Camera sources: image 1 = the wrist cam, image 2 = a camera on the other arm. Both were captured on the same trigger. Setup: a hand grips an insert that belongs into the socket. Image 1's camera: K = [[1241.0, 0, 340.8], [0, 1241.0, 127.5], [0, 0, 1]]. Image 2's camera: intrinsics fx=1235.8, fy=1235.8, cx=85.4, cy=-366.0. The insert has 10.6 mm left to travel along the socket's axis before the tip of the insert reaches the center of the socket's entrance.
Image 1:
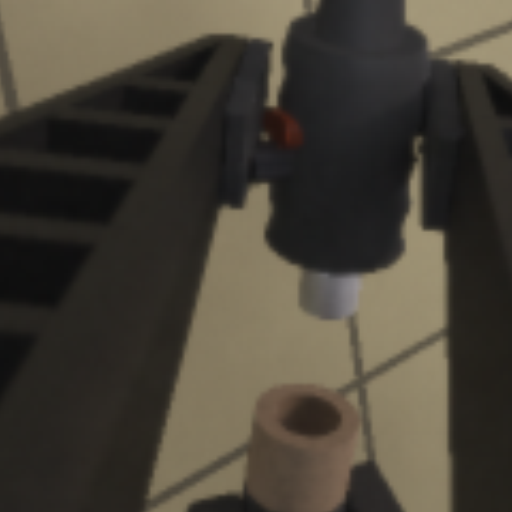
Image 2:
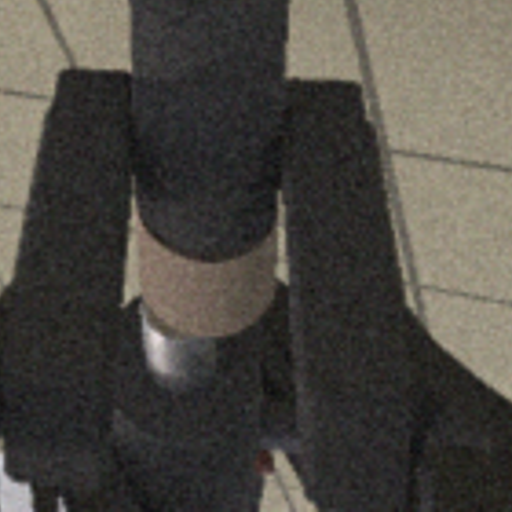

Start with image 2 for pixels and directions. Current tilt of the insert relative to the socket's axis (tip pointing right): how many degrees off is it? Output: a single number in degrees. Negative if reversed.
-2
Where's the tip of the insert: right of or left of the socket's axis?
left
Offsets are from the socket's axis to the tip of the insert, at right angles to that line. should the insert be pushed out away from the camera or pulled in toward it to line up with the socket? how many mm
pulled in toward the camera, 3.9 mm
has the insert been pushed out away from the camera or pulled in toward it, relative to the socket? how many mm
pushed out away from the camera, 3.9 mm
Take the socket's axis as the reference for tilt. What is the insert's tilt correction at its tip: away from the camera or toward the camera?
The tip needs 2° away from the camera.
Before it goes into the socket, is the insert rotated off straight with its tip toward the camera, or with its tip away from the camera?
It's rotated with its tip toward the camera.
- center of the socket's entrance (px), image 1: [307, 414]
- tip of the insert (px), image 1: [327, 304]
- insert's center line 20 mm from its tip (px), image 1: [347, 126]
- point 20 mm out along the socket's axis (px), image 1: [336, 246]
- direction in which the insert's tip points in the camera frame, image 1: [-0.10, 0.91, 0.39]
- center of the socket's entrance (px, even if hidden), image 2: [206, 269]
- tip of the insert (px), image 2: [176, 306]
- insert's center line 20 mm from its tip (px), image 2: [187, 434]
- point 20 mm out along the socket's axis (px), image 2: [205, 417]
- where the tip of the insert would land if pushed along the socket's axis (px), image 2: [176, 225]
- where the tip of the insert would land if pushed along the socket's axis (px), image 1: [312, 389]
